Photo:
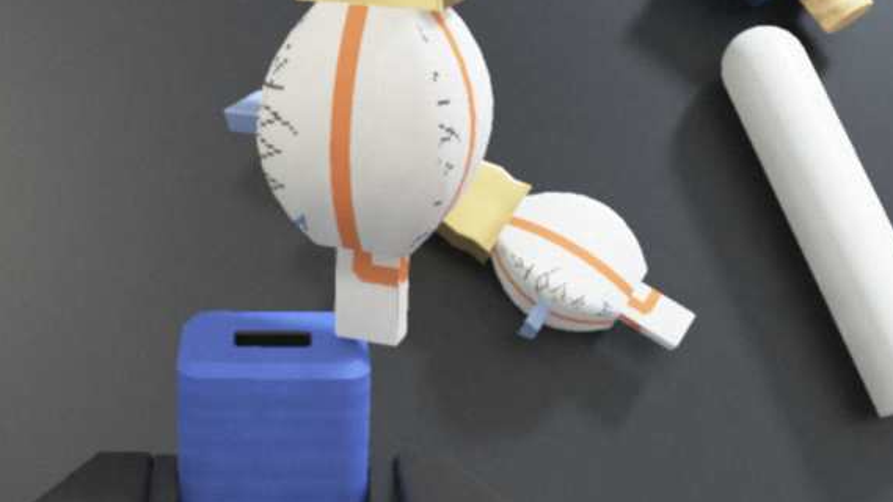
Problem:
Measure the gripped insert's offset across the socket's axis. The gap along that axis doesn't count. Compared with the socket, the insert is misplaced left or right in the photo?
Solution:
Right
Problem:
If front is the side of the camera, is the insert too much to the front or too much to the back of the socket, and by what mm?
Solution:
Too much to the front, 1.0 mm.
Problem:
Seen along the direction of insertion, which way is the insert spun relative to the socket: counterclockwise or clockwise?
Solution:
It's spun clockwise.
